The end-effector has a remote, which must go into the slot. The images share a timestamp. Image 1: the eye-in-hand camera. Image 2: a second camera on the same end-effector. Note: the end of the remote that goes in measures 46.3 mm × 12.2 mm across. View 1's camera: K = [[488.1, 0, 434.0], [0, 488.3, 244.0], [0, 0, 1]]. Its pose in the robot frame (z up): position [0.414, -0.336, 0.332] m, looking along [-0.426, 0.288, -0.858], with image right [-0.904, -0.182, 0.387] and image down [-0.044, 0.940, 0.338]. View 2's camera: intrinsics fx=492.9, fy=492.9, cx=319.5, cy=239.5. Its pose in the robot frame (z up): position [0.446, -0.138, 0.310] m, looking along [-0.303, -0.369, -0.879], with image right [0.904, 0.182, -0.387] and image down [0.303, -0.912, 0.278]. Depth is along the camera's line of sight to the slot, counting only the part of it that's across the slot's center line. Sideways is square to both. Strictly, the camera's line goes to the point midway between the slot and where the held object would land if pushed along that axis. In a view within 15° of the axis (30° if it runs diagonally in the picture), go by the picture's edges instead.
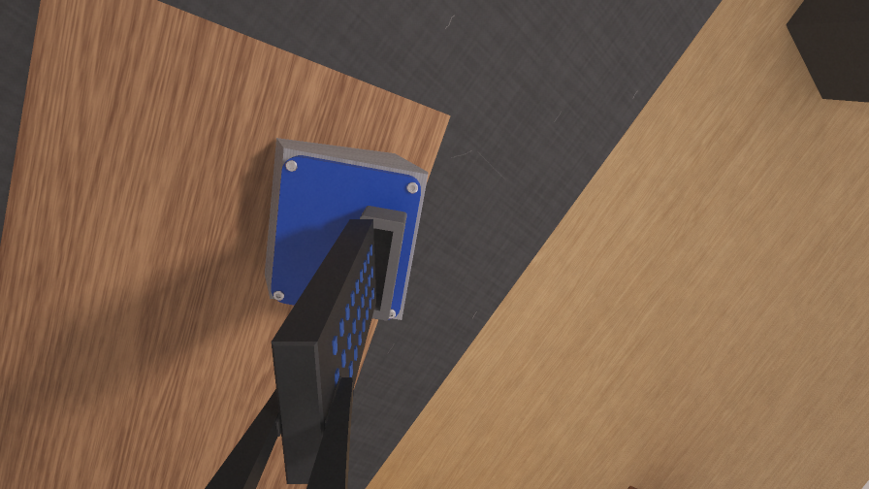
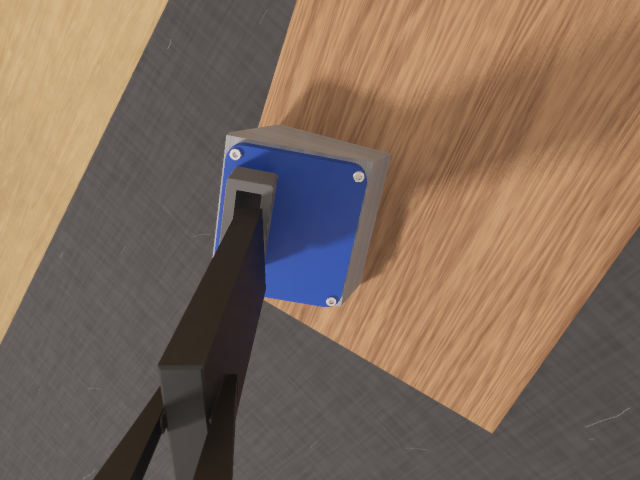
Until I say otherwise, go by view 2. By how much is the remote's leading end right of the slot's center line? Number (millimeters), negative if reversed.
7.4

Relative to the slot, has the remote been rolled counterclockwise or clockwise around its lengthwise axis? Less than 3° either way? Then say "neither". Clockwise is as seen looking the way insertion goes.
Counterclockwise

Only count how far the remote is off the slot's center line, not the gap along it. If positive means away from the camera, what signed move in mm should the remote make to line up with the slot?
-4.5 mm

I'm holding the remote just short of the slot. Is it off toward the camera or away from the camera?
It's off away from the camera.

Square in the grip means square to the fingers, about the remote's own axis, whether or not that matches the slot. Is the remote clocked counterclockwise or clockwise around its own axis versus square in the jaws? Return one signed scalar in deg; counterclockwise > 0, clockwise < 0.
0
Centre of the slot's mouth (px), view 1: [374, 270]
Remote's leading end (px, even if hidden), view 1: [363, 260]
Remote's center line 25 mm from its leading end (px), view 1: [356, 277]
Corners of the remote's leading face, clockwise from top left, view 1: [351, 220], [371, 220], [375, 299], [355, 299]
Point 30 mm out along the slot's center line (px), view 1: [368, 291]
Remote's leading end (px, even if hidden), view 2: [252, 249]
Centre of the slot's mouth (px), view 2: [243, 234]
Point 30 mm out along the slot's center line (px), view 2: [233, 257]
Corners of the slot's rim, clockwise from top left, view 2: [236, 189], [261, 194], [249, 275], [226, 271]
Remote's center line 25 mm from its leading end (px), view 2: [245, 269]
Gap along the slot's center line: 4.4 mm
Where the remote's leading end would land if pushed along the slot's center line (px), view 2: [253, 246]
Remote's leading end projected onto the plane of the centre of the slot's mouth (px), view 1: [364, 258]
